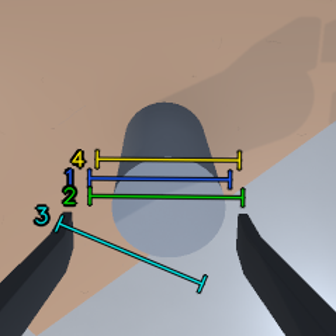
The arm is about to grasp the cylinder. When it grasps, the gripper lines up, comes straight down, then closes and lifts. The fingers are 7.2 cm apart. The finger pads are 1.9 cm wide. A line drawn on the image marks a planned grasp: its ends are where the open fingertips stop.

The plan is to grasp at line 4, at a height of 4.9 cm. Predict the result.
It's held firmly, and lifts cleanly.
